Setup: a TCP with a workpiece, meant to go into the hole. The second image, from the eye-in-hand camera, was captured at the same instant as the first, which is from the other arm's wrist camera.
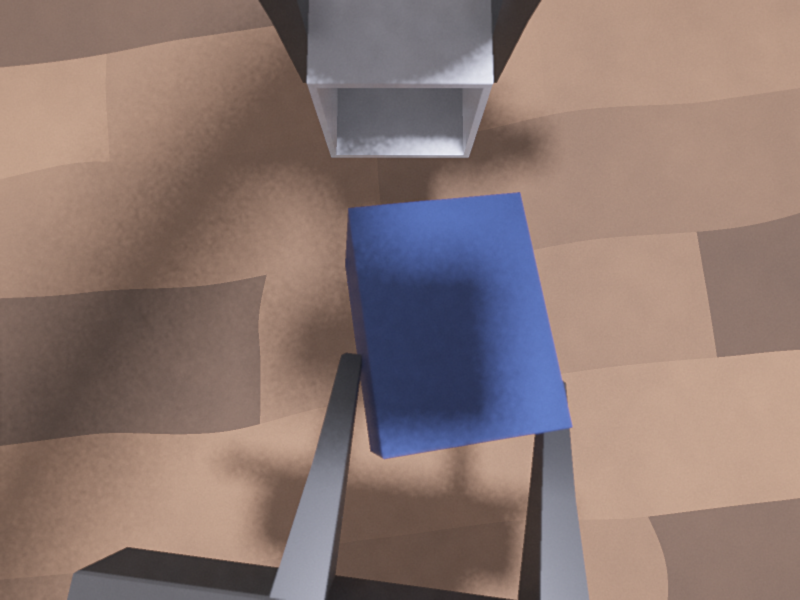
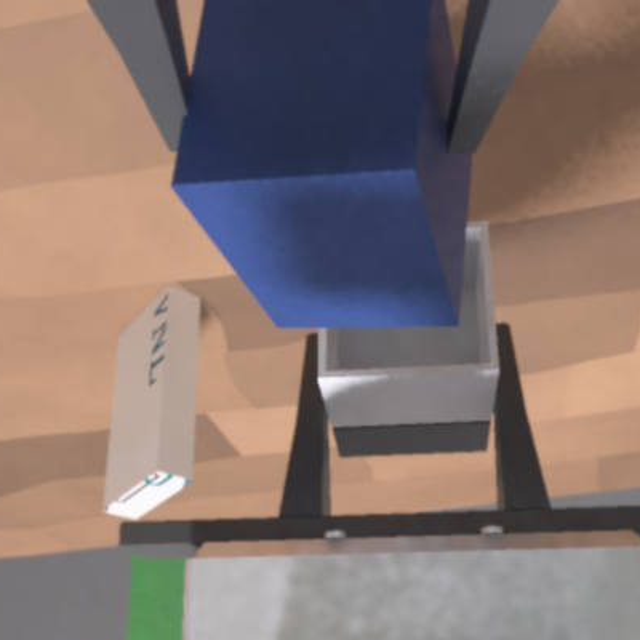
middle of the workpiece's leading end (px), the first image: [422, 232]

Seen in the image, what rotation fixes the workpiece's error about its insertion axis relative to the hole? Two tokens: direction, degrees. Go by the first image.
anticlockwise 7

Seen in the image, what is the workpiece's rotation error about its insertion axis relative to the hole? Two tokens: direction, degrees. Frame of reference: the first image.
clockwise 7
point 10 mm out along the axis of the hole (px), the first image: [399, 163]

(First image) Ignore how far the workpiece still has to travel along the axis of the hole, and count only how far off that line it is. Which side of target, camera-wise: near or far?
Near.

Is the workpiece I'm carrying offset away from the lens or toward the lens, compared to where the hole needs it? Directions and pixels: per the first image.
It's offset toward the lens.
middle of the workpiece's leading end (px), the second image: [374, 243]
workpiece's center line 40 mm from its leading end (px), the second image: [318, 107]
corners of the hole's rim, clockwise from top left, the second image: [327, 237], [480, 227], [490, 363], [325, 371]
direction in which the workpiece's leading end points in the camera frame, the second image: [0.26, 0.26, 0.93]
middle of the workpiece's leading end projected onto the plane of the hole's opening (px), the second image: [383, 324]
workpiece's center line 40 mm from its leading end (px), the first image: [451, 403]
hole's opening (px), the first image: [399, 126]
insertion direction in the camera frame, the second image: [0.11, 0.36, 0.92]
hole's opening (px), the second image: [405, 297]
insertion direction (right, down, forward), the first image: [0.00, -0.99, 0.13]

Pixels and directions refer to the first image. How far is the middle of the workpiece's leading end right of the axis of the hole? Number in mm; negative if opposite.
5
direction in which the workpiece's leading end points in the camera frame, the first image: [-0.15, -0.96, 0.23]

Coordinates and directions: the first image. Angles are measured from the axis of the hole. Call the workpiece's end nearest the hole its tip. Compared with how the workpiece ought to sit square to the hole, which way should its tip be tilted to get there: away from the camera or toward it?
Toward it
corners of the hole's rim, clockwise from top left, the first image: [316, 87], [483, 87], [463, 155], [336, 155]
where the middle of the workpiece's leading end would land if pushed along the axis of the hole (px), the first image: [421, 112]
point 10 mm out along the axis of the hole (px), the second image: [403, 271]

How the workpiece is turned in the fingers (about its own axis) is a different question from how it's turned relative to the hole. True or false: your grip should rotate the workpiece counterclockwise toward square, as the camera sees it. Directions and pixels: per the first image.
True

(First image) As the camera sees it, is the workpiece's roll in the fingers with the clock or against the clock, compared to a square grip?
with the clock

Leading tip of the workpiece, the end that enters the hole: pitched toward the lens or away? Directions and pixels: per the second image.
Away

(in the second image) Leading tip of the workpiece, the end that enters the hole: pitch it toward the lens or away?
Toward the lens
